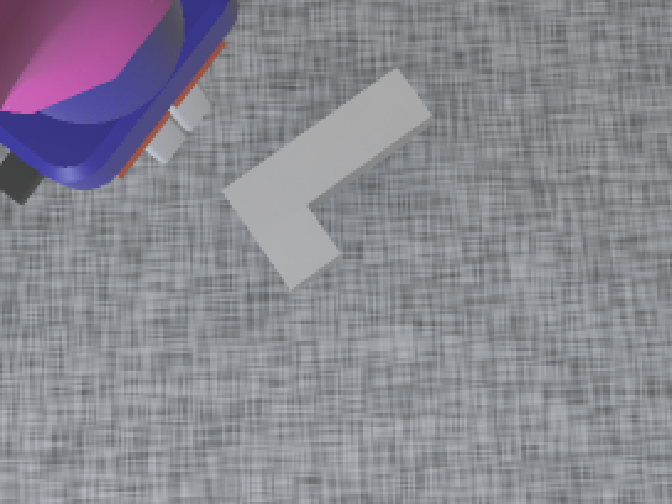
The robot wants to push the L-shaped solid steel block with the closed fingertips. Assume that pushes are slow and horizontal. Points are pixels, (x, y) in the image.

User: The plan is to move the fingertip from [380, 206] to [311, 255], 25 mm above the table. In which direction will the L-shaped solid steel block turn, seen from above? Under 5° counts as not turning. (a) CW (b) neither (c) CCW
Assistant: a
